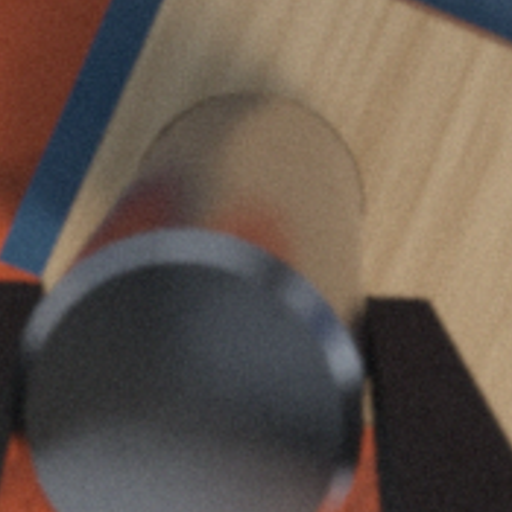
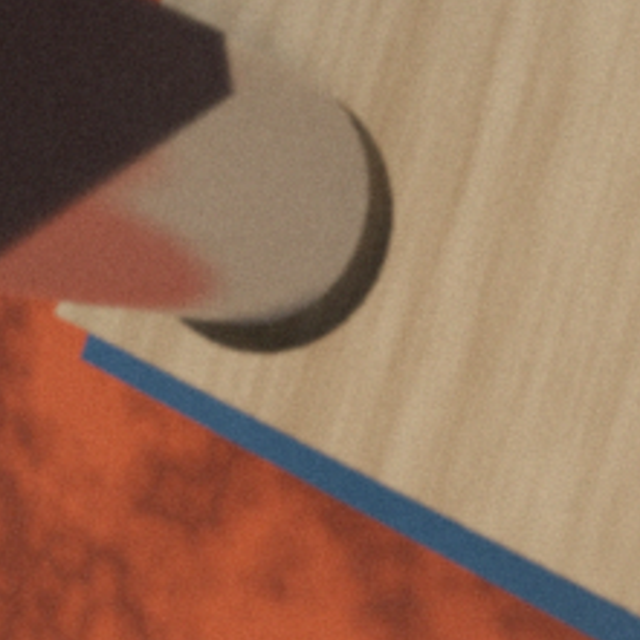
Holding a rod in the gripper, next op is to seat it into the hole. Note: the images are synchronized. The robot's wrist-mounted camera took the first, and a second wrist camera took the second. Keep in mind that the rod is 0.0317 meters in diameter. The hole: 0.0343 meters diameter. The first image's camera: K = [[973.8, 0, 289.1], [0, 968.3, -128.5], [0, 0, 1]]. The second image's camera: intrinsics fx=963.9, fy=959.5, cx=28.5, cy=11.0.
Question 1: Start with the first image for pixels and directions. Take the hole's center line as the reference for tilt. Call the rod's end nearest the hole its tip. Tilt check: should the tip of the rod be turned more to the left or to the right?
left

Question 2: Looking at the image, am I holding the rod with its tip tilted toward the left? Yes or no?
No

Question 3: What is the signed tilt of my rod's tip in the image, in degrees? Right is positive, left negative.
5.9°

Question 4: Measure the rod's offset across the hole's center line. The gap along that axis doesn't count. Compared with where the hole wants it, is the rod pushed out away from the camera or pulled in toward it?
Pulled in

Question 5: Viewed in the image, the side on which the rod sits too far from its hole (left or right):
Right

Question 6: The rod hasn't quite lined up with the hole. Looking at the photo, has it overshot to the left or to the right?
It has overshot to the right.
